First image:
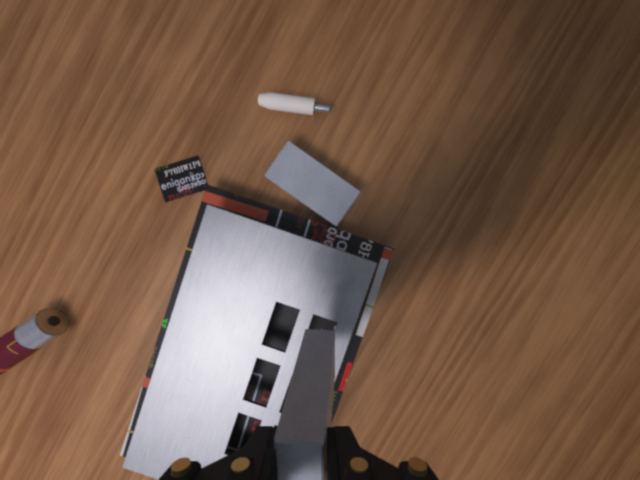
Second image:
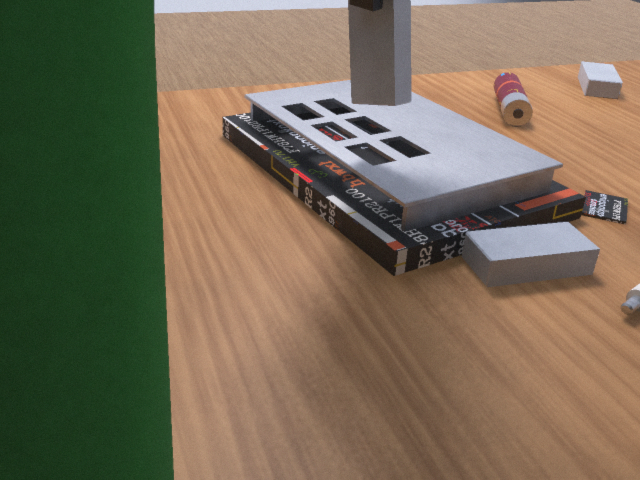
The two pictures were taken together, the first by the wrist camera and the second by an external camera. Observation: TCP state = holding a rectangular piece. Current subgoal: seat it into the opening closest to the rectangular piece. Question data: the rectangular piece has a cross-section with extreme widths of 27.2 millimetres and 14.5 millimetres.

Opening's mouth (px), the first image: (317, 339)
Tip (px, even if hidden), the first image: (320, 353)
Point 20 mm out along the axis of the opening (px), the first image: (317, 355)
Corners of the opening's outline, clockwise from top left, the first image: (313, 314), (337, 322), (322, 365), (298, 357)
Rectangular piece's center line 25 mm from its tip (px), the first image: (313, 392)
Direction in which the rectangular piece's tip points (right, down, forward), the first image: [0.11, -0.25, 0.96]
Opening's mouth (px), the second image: (369, 153)
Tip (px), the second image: (381, 103)
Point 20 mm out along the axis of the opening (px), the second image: (372, 118)
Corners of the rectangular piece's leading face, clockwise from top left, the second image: (353, 103), (368, 100), (409, 102), (394, 106)
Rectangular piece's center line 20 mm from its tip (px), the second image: (380, 63)
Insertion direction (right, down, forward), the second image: [-0.05, 0.86, 0.50]
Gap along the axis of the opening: 29.9 mm
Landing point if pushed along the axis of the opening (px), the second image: (376, 157)
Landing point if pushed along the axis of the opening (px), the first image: (320, 330)

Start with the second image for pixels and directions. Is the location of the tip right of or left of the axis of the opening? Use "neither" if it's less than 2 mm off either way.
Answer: Right

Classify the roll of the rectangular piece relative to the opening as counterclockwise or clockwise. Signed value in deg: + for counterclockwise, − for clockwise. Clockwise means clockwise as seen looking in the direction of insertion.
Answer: 18

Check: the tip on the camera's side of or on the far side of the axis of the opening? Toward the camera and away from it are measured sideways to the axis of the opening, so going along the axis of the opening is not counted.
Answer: Camera's side

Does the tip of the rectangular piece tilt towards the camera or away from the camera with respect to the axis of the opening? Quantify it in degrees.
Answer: 12° towards

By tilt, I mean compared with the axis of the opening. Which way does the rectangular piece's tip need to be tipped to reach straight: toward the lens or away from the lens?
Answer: Away from the lens, by 12°.

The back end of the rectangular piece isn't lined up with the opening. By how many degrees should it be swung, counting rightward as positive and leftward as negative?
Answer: +7°

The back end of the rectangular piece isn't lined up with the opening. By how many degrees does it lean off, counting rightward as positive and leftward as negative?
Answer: -7°

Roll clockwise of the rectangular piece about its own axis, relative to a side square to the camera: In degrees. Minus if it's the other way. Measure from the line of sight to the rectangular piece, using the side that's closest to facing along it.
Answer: 36

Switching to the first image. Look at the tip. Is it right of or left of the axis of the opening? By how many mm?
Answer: 1.7 mm right

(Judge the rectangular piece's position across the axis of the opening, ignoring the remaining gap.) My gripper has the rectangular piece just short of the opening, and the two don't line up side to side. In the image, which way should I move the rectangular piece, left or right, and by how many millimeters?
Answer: Left, 1.7 mm
